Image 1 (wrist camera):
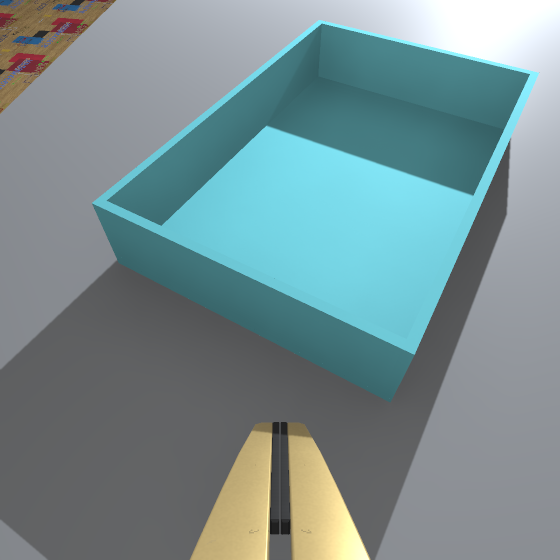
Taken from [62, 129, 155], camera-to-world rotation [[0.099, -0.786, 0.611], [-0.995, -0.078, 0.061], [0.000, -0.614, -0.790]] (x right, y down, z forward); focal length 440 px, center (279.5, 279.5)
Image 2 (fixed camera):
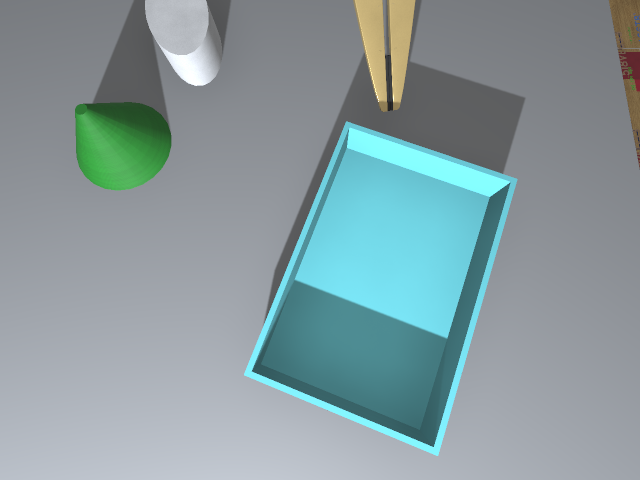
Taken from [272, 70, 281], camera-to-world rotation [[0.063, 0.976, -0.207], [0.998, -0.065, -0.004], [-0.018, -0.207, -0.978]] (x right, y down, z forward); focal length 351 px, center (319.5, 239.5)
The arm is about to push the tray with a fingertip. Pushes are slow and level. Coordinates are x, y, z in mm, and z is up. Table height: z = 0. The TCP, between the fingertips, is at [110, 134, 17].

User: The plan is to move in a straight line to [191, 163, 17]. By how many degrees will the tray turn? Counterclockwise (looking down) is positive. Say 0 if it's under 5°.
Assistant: -13

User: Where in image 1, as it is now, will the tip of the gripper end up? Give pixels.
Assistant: [230, 236]

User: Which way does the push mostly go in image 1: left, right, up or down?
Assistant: up

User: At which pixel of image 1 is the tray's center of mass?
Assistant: [343, 172]

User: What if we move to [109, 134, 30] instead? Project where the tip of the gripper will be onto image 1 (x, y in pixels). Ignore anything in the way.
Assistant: [279, 417]
